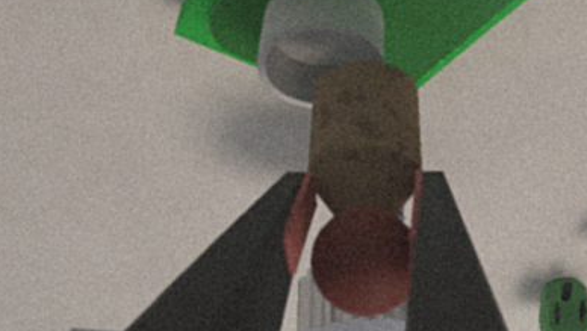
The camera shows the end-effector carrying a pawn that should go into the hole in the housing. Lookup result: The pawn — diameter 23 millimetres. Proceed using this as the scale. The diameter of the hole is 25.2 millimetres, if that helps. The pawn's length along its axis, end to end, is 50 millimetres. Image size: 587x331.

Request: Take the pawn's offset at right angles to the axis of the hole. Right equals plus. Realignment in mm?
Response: -10.4 mm
